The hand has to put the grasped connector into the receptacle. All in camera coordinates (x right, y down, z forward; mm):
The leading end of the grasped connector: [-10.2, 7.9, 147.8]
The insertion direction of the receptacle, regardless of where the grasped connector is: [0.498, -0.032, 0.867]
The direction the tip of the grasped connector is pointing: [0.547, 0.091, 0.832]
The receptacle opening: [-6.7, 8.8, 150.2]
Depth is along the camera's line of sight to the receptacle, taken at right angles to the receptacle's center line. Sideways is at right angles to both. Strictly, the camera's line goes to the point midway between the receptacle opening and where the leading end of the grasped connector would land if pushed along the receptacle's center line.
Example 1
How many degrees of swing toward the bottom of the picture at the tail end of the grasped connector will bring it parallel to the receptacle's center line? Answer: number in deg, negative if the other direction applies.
7
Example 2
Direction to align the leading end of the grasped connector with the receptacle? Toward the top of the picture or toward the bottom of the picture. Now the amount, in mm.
Down, 1.3 mm
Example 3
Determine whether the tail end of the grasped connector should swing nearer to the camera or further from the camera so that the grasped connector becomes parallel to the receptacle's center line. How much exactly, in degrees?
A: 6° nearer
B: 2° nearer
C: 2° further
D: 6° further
B
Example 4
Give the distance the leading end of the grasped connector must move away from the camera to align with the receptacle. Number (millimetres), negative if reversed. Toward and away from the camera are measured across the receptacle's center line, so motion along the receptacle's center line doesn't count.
-1.6
